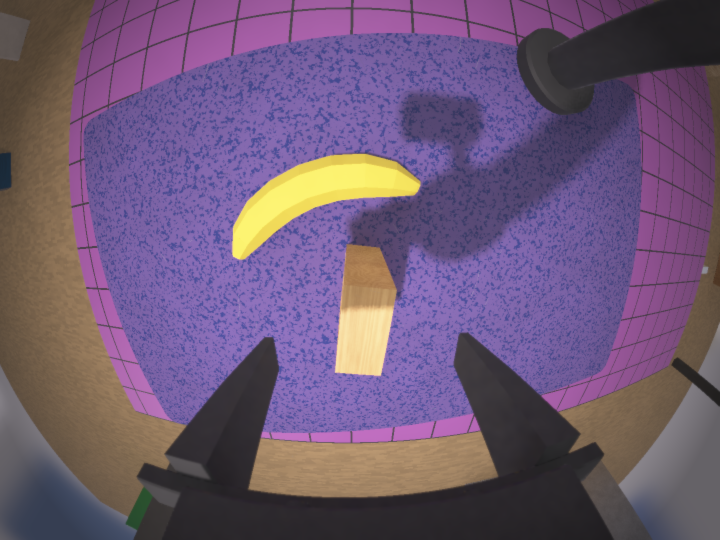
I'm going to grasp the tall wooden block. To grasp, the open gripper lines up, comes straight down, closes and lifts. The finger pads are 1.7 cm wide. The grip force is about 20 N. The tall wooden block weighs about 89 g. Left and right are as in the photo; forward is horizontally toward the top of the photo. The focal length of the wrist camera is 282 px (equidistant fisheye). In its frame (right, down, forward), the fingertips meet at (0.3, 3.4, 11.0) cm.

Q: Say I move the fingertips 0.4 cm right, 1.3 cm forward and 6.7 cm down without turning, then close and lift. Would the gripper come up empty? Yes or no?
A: No

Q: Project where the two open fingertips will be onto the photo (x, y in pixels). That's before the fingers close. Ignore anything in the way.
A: (306, 272) and (429, 271)
